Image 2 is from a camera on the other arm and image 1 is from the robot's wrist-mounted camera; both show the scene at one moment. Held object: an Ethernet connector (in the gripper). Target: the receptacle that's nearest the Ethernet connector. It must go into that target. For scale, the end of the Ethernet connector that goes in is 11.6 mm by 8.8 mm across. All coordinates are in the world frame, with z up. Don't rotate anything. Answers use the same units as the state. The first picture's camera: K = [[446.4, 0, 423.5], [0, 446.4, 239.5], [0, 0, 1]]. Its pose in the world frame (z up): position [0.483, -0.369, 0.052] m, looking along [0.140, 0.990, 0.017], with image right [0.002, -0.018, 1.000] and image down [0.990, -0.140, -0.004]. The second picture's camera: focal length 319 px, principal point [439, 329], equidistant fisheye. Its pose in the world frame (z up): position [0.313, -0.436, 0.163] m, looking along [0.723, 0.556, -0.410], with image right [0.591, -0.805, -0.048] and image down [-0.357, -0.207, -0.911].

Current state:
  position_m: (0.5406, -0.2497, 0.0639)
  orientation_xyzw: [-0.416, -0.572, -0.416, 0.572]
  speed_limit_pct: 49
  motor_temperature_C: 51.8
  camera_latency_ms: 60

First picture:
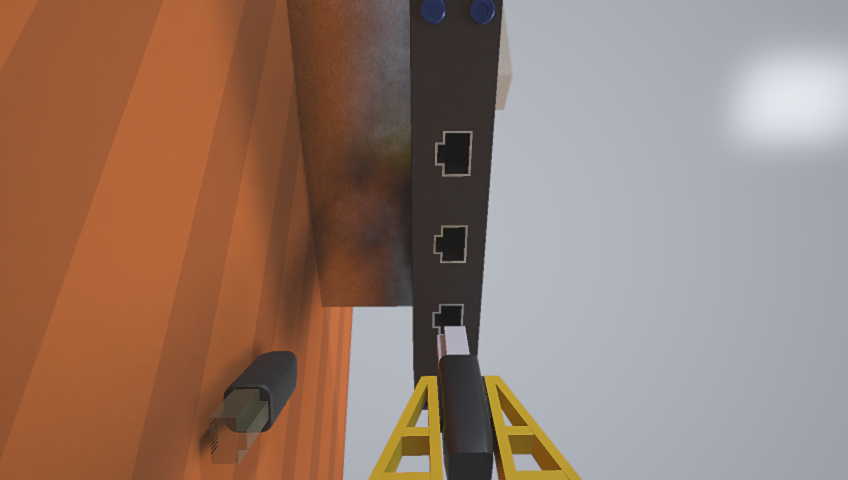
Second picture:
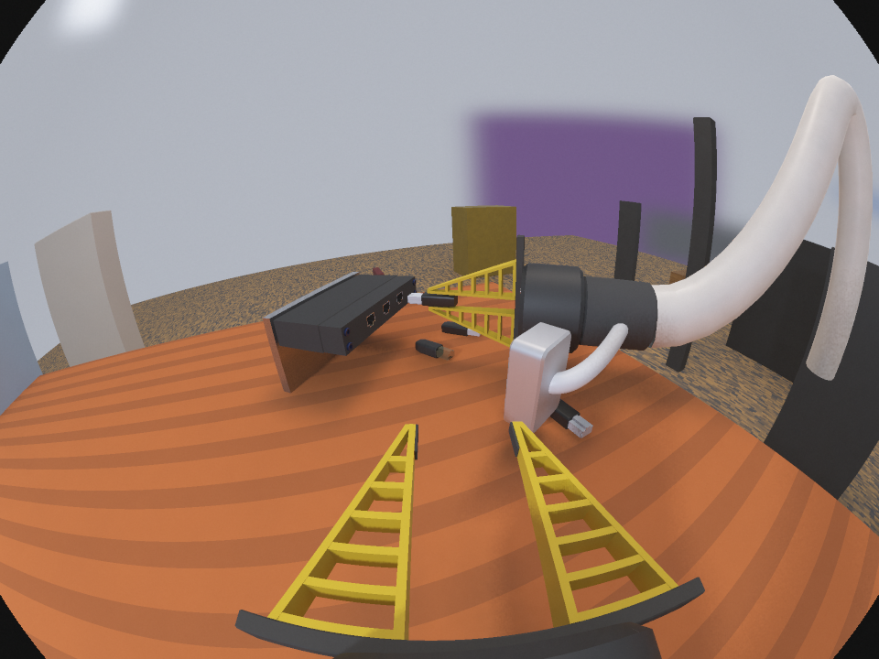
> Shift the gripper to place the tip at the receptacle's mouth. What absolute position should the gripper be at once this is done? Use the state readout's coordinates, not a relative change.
(0.5373, -0.2388, 0.0637)
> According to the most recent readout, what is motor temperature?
51.8 C
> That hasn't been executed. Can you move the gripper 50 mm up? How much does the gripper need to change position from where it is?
(0.0000, 0.0000, 0.0500)
